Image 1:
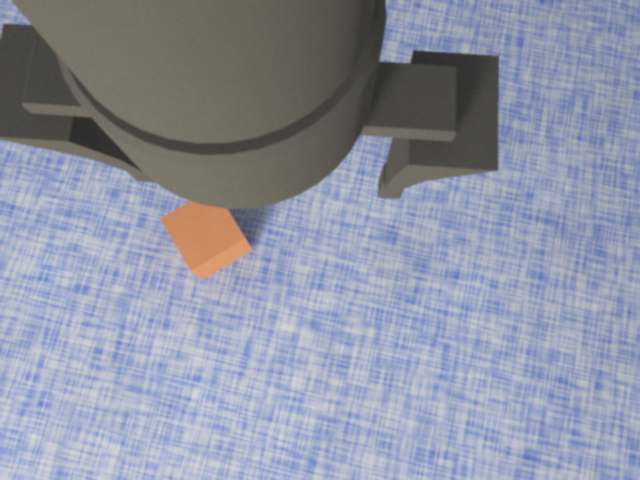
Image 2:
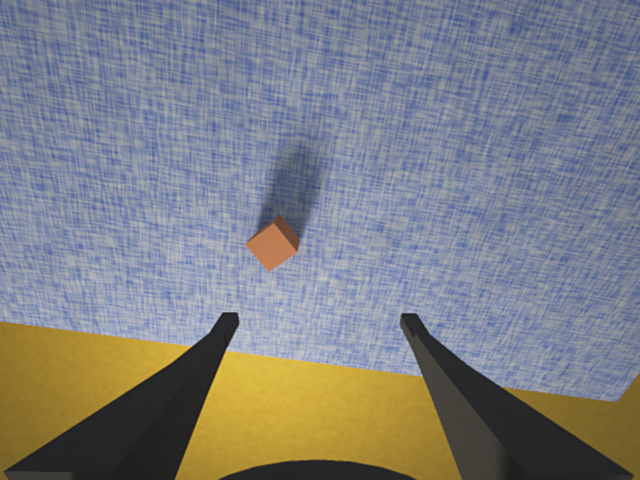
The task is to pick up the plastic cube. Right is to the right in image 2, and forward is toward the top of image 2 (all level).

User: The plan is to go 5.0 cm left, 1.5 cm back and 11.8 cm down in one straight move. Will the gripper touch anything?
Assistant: No
